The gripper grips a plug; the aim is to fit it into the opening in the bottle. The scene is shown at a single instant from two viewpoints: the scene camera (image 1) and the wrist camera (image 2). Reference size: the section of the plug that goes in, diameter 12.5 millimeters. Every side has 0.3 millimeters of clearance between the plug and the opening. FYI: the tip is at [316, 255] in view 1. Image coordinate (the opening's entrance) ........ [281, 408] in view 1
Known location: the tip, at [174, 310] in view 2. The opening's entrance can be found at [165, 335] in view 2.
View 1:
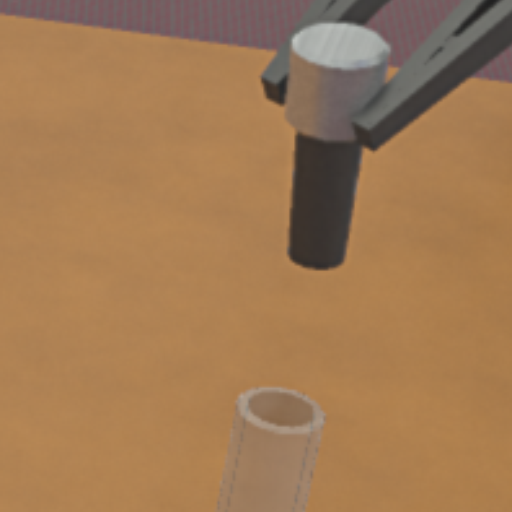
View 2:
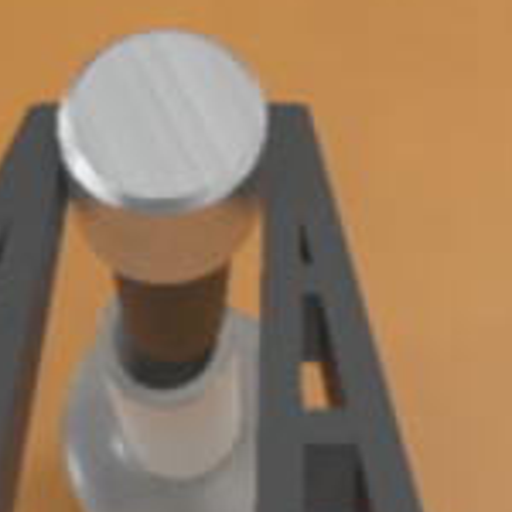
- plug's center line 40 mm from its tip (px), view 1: [338, 63]
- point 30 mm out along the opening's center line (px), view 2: [150, 261]
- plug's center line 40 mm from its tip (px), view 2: [164, 135]
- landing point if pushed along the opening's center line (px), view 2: [186, 380]
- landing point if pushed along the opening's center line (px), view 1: [287, 394]
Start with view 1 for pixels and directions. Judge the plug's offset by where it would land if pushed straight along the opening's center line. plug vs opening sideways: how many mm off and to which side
0.6 mm, right
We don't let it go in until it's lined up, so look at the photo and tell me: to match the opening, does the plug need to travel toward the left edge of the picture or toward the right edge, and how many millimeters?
Toward the left edge, 0.6 mm
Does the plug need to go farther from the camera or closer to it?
Closer to the camera, by 6.0 mm.
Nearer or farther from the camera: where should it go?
nearer
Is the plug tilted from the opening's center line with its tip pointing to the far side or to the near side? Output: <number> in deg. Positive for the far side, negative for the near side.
+4
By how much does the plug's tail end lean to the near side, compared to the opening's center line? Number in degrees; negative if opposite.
+4
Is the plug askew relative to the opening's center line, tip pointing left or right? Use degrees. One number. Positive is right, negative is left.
+4
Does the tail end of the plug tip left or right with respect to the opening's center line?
left
